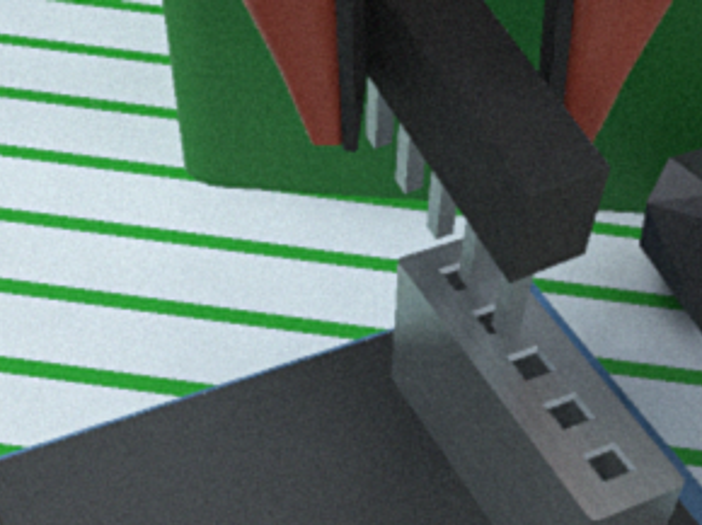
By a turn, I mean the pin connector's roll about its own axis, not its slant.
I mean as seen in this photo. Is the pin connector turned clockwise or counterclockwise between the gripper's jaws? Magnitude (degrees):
Counterclockwise, 30°
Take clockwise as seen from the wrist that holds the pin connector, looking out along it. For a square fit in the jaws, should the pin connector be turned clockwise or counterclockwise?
Clockwise
